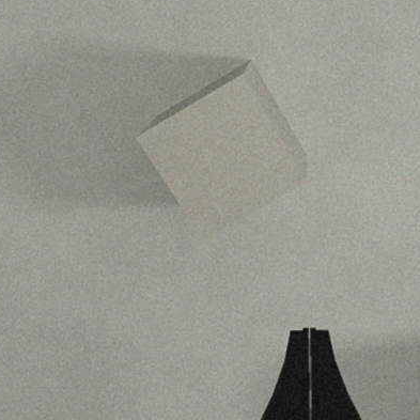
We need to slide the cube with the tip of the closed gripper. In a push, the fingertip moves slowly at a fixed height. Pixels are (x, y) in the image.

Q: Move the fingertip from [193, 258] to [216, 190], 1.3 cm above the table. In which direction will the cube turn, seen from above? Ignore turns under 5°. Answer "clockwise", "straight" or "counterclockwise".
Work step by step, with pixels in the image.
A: In the image, it goes mostly up.
The center of mass is at [228, 146]. Projected to the push's height, it's at [230, 141].
The push's line passes through the center of mass.
Pushing up, through the center of mass, slides it with almost no turn.
Answer: straight
